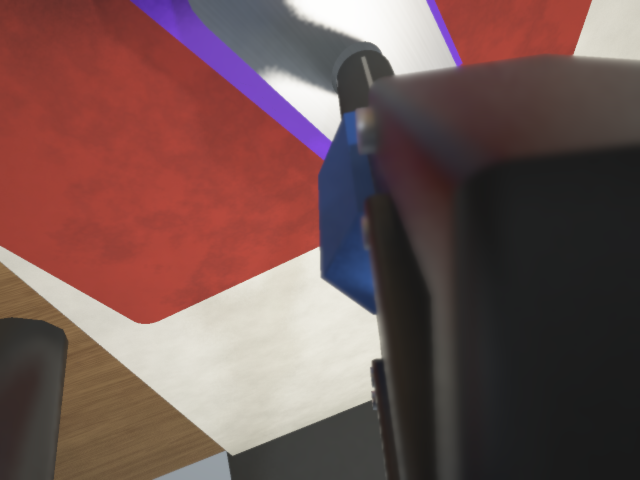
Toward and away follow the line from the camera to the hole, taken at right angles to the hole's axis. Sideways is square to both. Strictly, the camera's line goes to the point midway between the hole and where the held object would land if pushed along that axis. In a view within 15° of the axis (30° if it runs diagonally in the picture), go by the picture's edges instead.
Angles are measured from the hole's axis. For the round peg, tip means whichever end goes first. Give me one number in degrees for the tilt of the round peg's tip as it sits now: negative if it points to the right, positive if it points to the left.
-11°

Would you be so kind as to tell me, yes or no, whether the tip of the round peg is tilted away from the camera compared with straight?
Yes

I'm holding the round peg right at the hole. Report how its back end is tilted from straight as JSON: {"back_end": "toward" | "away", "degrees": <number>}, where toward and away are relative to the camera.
{"back_end": "toward", "degrees": 16}

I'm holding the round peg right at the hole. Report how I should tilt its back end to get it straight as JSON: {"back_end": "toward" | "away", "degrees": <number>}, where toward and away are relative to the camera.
{"back_end": "away", "degrees": 16}

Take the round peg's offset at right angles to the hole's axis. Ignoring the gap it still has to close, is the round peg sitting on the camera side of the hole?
No

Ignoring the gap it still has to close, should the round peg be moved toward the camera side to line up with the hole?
Yes
